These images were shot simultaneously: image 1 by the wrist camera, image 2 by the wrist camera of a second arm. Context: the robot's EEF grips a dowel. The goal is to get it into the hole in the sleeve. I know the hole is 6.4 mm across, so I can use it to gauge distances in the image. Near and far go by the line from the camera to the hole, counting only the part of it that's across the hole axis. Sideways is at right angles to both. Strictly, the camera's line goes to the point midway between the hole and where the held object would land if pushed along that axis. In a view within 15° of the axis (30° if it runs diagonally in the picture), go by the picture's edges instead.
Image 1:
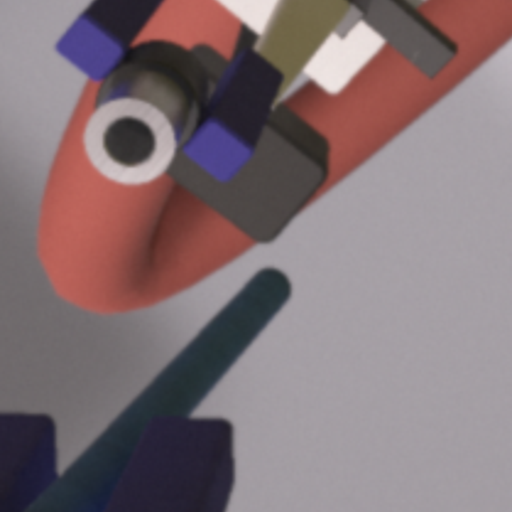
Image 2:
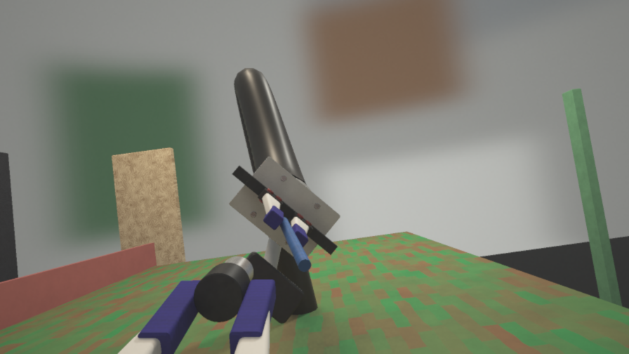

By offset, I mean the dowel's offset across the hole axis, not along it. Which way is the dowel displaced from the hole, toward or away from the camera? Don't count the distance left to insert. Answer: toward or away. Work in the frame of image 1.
away
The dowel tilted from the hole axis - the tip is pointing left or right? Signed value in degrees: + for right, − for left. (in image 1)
+16
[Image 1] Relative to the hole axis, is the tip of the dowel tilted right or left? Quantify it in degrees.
right, 16°
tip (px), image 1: (271,287)
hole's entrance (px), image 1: (129,141)
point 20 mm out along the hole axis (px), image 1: (96,201)
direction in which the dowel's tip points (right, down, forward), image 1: [0.25, -0.22, 0.94]
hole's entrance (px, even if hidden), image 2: (237,272)
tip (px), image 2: (304,265)
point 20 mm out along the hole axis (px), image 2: (248,257)
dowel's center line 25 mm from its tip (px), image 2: (293,243)
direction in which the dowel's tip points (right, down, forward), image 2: [0.23, 0.18, -0.96]
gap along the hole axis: 13.5 mm
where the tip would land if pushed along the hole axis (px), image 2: (303,276)
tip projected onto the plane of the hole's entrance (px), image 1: (279,241)
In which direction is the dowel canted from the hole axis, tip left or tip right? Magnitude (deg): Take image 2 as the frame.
right, 16°
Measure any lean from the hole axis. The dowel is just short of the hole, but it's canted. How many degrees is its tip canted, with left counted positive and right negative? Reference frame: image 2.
-16°
